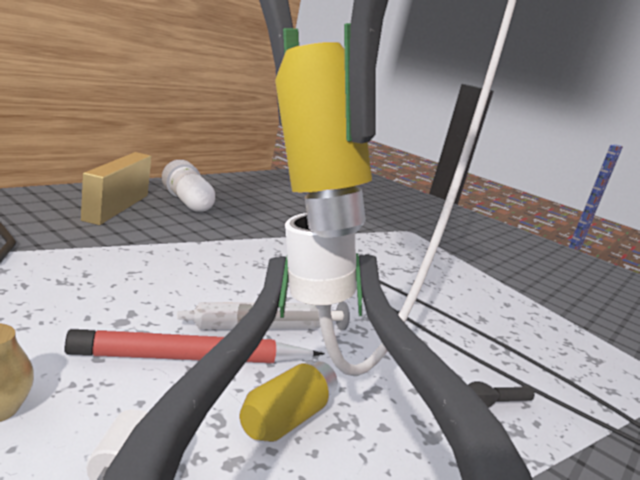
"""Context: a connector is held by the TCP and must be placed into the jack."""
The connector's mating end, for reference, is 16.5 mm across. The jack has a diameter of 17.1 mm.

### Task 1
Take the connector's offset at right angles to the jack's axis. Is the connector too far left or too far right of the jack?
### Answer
right

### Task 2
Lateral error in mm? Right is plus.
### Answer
5.4 mm

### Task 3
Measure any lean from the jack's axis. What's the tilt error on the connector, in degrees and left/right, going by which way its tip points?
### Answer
6° right

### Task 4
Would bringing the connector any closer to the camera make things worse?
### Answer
Yes

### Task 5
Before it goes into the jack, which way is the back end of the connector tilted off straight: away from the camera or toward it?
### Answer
The back end is tilted 9° away from the camera.

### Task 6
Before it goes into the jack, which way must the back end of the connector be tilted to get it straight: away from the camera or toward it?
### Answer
The back end must be tilted 9° toward the camera.
